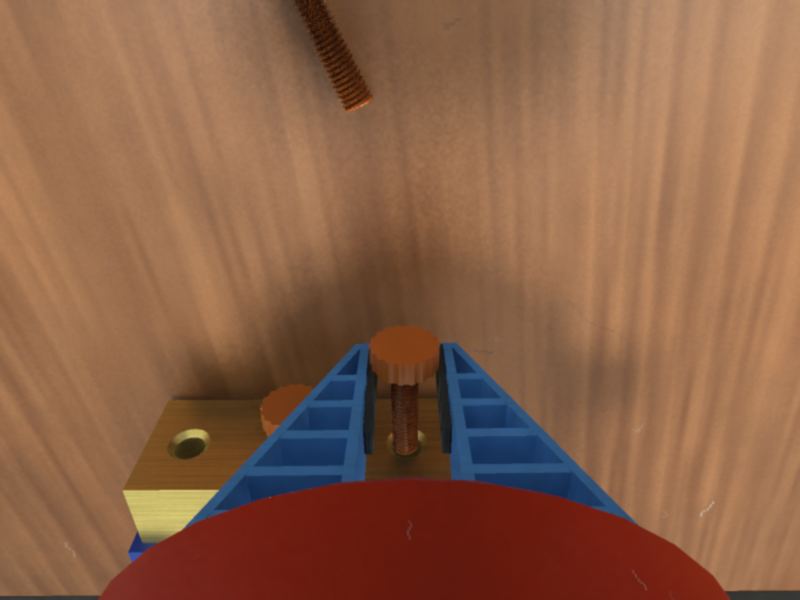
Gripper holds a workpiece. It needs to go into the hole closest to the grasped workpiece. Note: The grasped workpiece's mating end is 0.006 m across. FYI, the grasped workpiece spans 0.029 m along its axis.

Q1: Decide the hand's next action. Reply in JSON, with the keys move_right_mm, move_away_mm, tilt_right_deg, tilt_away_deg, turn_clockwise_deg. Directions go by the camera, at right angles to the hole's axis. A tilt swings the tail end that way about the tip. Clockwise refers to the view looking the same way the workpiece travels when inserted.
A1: {"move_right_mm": 0.5, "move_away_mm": 2.8, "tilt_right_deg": 0, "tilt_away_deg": 0, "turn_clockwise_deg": 0}
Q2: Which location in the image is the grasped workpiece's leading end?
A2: (405, 445)
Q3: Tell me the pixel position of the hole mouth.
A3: (407, 442)
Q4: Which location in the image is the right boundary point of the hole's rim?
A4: (422, 442)
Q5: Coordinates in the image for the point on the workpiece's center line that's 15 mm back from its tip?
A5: (404, 395)
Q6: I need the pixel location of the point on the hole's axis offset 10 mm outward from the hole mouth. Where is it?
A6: (407, 410)
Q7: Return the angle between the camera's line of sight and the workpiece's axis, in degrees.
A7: 44.6
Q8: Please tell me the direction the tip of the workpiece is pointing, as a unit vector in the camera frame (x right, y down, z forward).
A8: [0.01, 0.86, 0.51]
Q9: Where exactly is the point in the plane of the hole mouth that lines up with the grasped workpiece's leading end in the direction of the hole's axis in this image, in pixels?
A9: (405, 451)
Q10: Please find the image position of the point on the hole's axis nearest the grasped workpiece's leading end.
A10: (407, 436)
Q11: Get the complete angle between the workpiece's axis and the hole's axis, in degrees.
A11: 0.4
